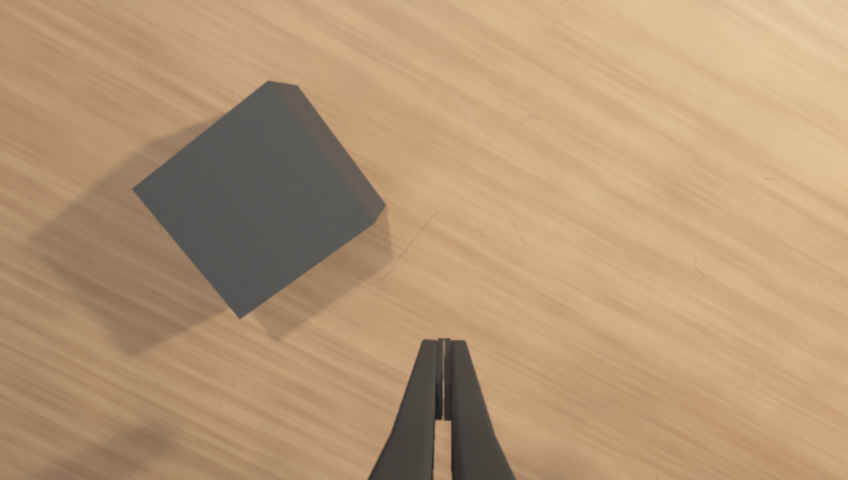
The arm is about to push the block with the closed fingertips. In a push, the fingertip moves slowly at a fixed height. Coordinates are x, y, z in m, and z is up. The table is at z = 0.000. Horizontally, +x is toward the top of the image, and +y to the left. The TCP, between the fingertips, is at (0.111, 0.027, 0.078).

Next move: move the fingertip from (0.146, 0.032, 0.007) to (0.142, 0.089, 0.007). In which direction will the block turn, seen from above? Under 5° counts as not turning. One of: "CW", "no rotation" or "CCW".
CW
